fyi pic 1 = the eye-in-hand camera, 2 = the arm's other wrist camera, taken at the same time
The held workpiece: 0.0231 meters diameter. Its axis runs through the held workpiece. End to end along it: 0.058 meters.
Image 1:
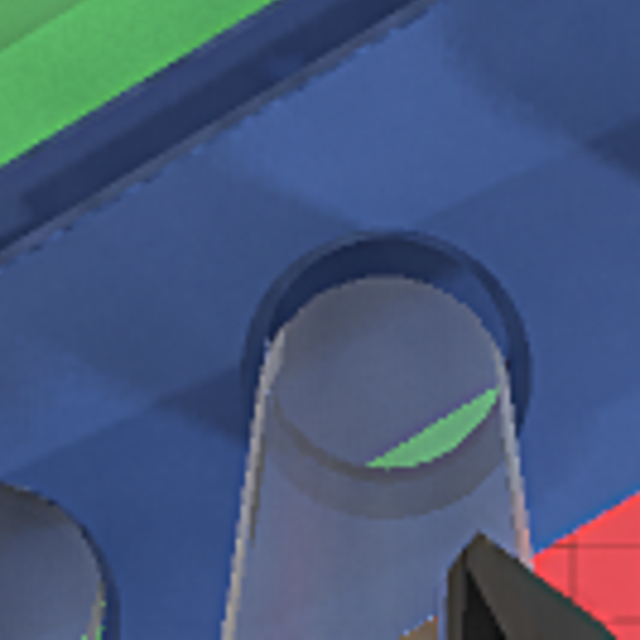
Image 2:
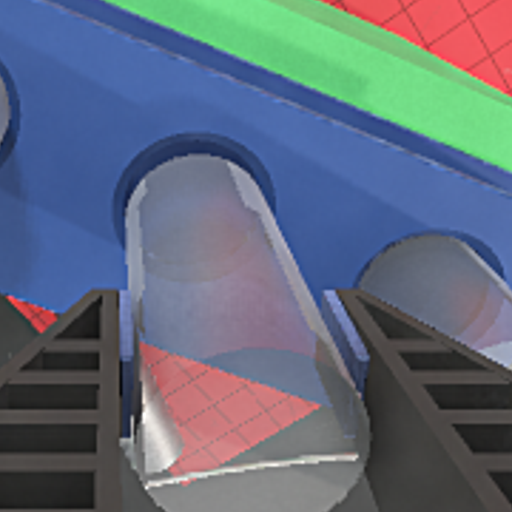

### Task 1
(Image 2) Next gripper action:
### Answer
It's lined up and straight, so guide it straight in.
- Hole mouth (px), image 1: (386, 374)
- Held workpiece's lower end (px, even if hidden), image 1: (383, 394)
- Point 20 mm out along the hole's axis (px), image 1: (385, 540)
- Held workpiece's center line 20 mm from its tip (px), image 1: (383, 570)
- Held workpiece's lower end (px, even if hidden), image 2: (195, 219)
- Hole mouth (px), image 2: (193, 210)
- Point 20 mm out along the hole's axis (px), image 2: (206, 263)
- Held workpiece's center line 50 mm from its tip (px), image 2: (240, 401)
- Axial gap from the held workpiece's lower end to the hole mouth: 3.1 mm
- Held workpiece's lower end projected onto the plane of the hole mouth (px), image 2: (193, 212)
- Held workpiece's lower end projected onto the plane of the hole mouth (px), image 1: (384, 372)
